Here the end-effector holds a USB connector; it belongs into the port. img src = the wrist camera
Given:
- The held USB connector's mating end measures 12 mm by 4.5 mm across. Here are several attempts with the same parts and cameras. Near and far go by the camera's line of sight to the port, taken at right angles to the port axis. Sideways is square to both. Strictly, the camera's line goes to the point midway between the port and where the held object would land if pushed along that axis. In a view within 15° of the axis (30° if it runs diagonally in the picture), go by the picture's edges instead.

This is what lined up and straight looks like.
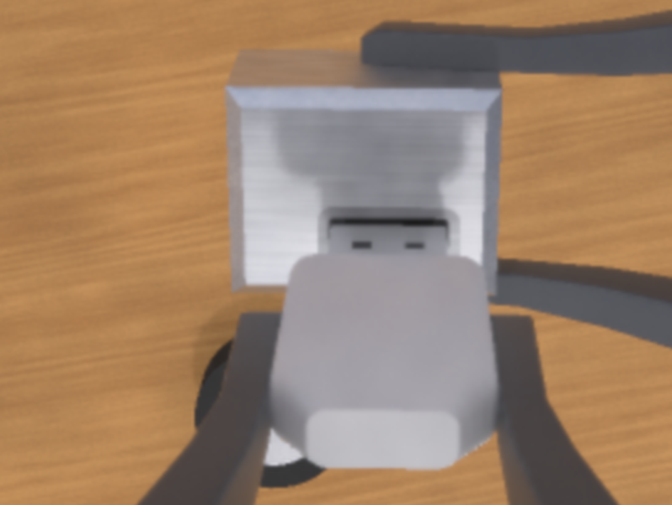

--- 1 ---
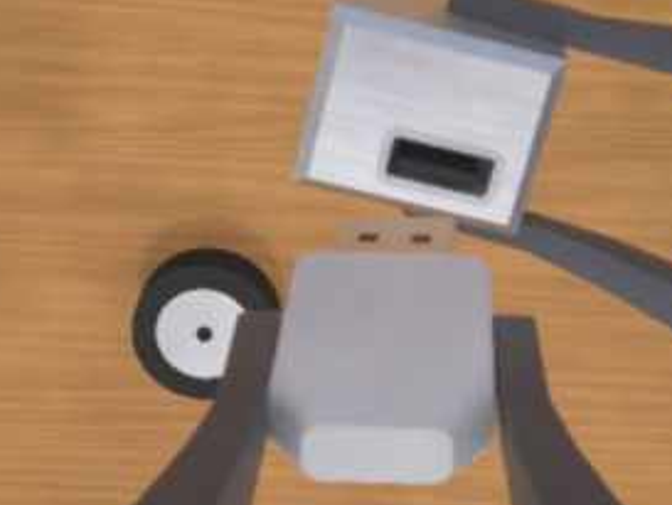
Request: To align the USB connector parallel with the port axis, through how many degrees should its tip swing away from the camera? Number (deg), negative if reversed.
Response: 3
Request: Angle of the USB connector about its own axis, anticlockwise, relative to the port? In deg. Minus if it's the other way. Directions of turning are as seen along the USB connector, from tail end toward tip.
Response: 14
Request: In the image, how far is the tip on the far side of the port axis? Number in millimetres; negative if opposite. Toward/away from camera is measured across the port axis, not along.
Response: -1.7
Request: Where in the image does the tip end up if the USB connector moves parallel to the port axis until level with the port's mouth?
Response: (398,154)

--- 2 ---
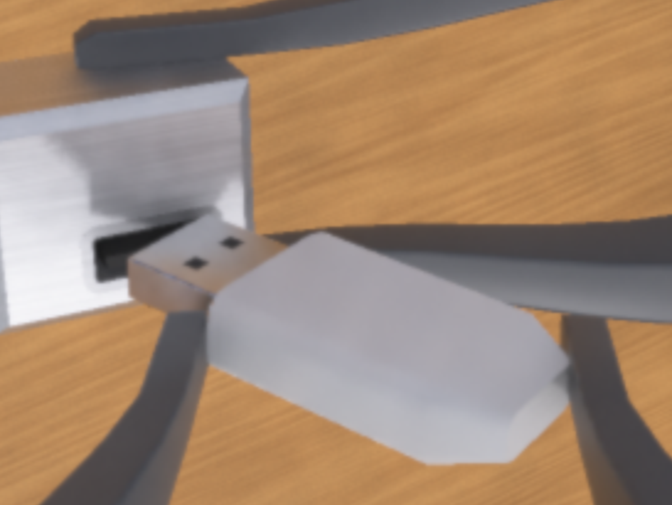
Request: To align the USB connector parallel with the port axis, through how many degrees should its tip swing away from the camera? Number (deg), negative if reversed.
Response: 21
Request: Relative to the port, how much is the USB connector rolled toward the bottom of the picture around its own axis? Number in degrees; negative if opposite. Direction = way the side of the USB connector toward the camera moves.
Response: -1
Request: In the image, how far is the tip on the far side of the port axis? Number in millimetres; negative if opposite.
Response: -1.4
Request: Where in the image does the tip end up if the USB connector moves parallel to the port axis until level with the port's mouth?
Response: (152,235)

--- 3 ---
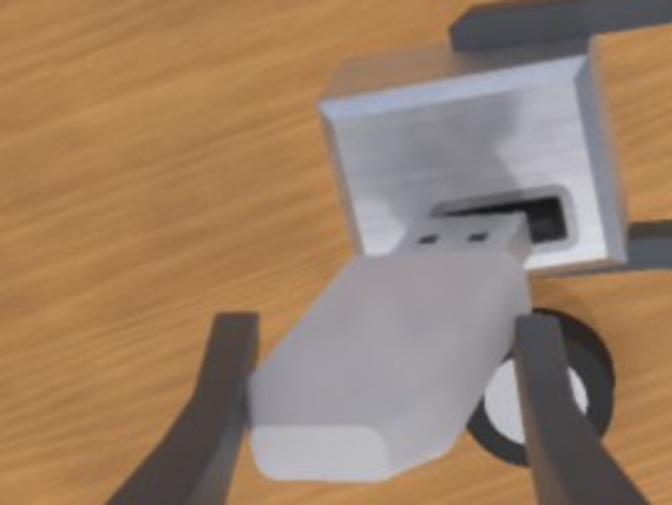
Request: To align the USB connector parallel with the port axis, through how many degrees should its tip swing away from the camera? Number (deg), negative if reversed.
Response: 5
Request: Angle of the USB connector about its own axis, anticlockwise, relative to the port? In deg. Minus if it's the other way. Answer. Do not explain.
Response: -1
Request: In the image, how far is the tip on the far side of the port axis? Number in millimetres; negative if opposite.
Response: 1.1
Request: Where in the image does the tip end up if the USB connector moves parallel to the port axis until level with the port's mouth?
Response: (475,229)

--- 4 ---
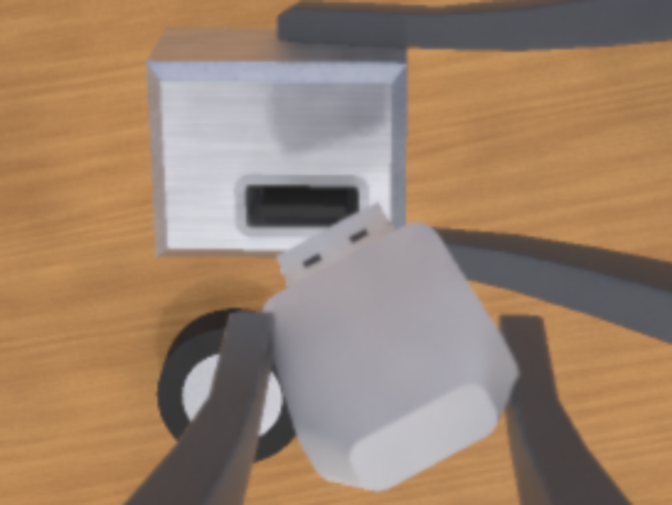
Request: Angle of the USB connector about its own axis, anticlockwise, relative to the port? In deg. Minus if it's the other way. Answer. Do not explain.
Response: 26
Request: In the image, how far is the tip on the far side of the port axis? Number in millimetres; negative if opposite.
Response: -0.8
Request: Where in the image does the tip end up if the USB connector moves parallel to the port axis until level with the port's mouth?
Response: (340,205)
